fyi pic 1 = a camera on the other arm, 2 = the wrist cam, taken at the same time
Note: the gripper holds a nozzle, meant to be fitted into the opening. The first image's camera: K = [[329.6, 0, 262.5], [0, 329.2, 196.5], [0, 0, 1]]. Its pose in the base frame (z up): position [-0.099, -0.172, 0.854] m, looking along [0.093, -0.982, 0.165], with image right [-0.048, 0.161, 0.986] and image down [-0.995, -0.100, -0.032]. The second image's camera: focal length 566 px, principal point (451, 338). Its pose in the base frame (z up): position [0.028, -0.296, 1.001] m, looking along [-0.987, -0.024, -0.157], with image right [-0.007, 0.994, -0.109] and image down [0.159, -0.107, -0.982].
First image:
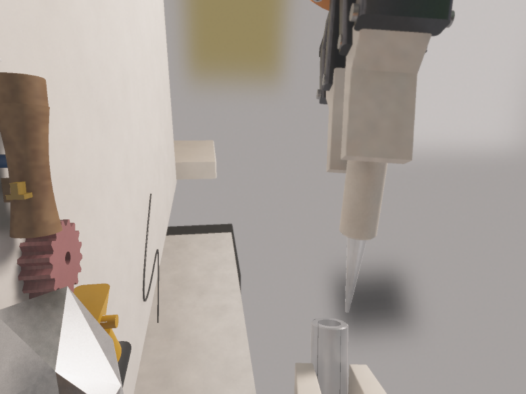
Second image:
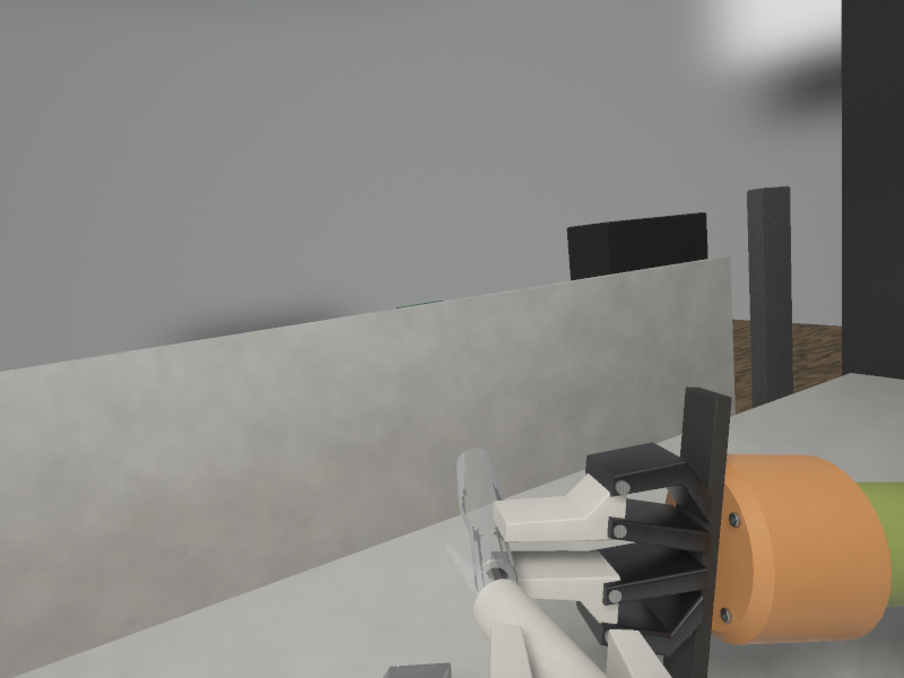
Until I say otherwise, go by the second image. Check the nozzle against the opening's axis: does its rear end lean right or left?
Right
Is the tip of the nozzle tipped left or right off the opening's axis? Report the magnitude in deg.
20 deg left
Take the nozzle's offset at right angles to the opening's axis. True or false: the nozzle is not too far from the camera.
True
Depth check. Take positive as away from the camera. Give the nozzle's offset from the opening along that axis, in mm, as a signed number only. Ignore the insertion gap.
-13
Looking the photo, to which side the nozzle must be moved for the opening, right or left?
Right
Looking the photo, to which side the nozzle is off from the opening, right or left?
Left
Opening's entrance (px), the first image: (329, 322)
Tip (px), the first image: (346, 311)
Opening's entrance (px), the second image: (496, 580)
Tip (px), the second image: (449, 547)
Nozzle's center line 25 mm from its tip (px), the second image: (481, 585)
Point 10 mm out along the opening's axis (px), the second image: (499, 597)
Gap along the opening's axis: 0 mm
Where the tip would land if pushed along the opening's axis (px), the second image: (449, 546)
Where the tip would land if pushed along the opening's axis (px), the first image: (346, 312)
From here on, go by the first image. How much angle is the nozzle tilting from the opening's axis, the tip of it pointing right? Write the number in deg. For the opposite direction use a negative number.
-6
